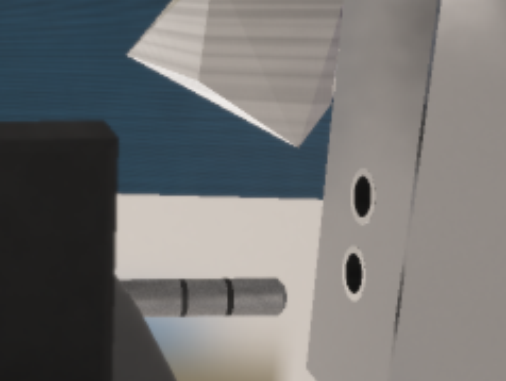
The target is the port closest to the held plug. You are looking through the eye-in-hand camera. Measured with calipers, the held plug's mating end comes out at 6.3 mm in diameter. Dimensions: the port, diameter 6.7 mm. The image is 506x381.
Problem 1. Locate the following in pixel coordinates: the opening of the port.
x=353, y=273
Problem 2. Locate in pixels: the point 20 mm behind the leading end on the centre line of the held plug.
x=163, y=297
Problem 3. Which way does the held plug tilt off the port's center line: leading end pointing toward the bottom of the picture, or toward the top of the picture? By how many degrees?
0°
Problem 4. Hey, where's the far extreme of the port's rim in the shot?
x=345, y=273
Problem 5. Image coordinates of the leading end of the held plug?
x=282, y=296
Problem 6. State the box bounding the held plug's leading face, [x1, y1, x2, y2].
[277, 283, 286, 309]
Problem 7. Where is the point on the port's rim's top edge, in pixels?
x=353, y=253
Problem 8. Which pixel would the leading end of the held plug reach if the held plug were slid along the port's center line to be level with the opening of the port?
x=350, y=295
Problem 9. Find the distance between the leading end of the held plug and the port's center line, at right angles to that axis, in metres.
0.0041 m
